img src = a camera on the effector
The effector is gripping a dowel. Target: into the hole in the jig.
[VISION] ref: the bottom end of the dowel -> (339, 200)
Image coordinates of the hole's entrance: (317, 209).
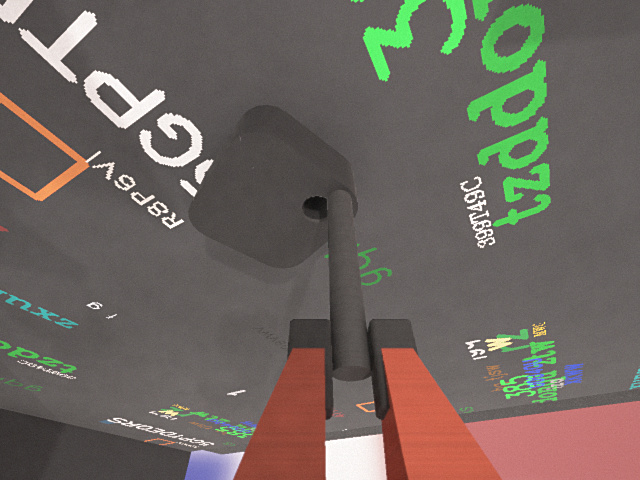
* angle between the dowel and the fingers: 0 degrees
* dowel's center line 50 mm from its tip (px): (348, 323)
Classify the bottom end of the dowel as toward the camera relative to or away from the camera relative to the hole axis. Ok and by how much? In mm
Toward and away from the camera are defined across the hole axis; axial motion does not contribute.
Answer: toward, 5.6 mm
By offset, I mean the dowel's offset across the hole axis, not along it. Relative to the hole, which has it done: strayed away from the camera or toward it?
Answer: toward
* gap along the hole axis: 1.8 mm
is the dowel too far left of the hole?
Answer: no
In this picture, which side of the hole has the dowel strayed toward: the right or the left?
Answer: It has strayed toward the right.
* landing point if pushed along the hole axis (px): (338, 197)
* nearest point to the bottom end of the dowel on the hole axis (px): (317, 212)
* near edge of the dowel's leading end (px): (339, 190)
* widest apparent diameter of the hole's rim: 30 px
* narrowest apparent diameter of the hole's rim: 23 px
